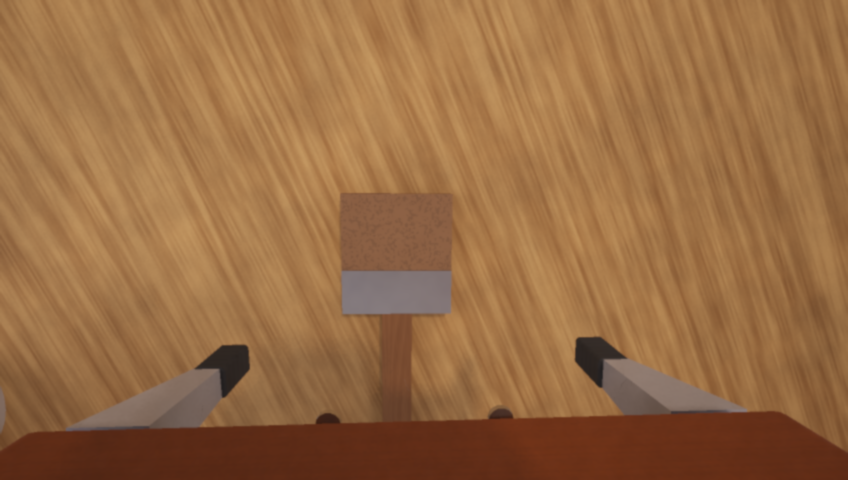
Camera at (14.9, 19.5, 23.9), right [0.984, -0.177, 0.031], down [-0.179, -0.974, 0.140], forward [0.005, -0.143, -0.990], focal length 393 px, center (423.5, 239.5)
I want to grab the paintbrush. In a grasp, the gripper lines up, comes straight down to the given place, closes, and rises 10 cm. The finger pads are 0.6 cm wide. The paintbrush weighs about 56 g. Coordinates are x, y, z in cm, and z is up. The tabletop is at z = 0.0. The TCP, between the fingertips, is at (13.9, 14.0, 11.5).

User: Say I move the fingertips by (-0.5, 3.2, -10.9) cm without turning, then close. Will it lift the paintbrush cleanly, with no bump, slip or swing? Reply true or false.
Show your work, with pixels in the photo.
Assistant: Open fingertips: (303, 228) and (484, 225)
Their height above the table: 0.6 cm
Way in: clear.
The fingers overlap it by 0.6 cm from their tips.
Width at the pads: 6.4 cm
Once gripped, the pads press on it head-on.
Weight: about 56 g
Center of mass: (397, 307), 4.9 cm horizontally from the middle of where it's gripped
The pads can hold that.
Answer: true
